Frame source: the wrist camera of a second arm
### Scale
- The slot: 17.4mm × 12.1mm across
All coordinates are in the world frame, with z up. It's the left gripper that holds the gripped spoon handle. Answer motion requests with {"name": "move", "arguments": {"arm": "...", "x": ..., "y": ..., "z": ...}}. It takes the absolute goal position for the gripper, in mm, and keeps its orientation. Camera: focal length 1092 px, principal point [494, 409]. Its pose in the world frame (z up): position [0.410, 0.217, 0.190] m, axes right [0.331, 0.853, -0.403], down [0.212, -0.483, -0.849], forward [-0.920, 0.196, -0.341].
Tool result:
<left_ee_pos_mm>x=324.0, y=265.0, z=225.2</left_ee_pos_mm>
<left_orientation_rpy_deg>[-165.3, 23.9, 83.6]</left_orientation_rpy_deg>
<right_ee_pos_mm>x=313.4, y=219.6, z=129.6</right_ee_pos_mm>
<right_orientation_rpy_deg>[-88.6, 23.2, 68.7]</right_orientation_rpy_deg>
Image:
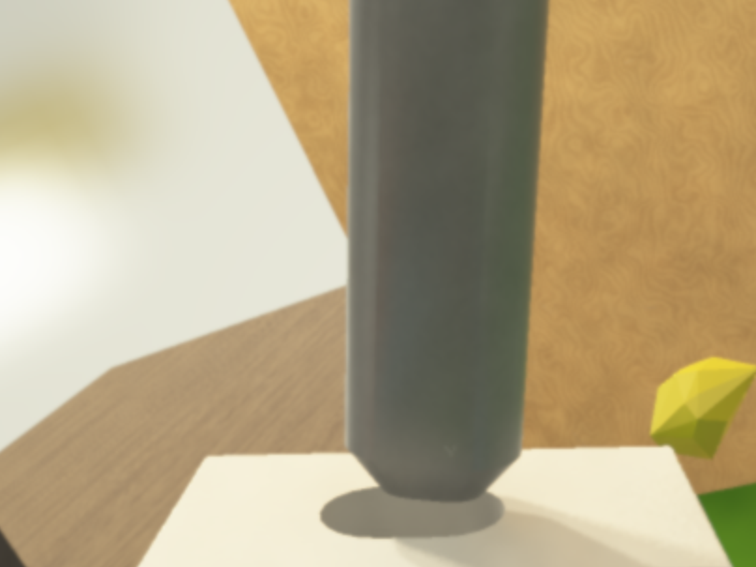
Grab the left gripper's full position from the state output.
x=324.0, y=265.0, z=225.2
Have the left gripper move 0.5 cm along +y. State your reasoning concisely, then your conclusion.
Now at x=324.0, y=265.0, z=225.2
Move by x=0.0, y=5.0, z=0.0
x: 324.0 + 0.0 = 324.0
y: 265.0 + 5.0 = 270.0
z: 225.2 + 0.0 = 225.2
Answer: {"name": "move", "arguments": {"arm": "left", "x": 324.0, "y": 270.0, "z": 225.2}}
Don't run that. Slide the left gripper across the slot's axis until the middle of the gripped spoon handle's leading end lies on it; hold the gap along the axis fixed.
{"name": "move", "arguments": {"arm": "left", "x": 323.5, "y": 263.4, "z": 225.9}}
